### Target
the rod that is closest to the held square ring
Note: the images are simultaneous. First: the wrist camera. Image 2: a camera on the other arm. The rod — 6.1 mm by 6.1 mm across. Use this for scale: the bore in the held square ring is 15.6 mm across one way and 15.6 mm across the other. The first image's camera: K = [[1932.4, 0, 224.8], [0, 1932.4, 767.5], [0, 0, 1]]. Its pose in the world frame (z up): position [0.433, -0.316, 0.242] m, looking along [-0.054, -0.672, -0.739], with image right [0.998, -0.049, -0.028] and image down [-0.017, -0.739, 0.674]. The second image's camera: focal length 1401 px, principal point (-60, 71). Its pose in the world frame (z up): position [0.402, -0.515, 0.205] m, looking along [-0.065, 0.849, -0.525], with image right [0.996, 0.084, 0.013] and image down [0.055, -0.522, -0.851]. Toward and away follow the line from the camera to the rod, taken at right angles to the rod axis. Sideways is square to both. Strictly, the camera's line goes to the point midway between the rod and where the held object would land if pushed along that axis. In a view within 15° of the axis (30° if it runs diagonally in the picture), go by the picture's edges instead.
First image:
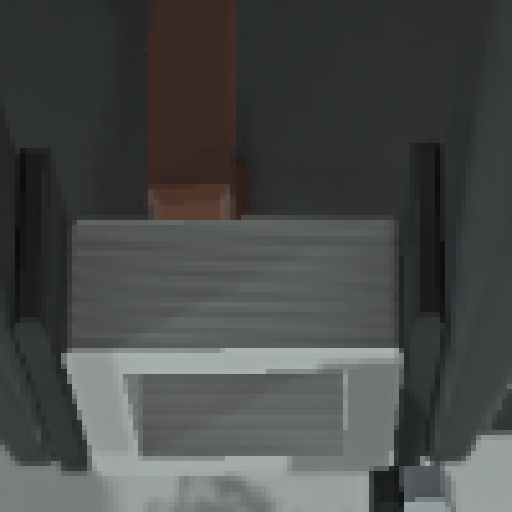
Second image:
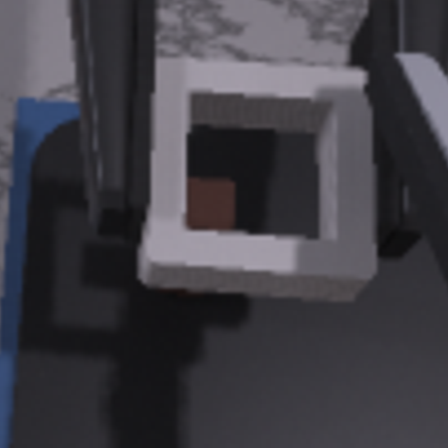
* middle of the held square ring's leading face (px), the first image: (239, 293)
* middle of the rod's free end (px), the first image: (191, 217)
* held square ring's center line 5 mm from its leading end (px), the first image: (238, 356)
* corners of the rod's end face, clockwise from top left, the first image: (160, 203), (218, 203), (221, 231), (164, 232)
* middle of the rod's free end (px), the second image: (208, 201)
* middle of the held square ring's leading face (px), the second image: (247, 193)
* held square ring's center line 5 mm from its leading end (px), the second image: (254, 178)
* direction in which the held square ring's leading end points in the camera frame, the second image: [0.05, 0.40, 0.92]
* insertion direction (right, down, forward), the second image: [0.05, 0.40, 0.92]
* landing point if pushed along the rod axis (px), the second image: (239, 209)
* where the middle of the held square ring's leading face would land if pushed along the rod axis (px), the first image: (239, 221)

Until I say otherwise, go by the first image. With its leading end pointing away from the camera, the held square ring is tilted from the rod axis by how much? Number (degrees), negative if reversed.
0.0

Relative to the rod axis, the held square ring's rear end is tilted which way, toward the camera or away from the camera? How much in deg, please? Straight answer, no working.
0.0°
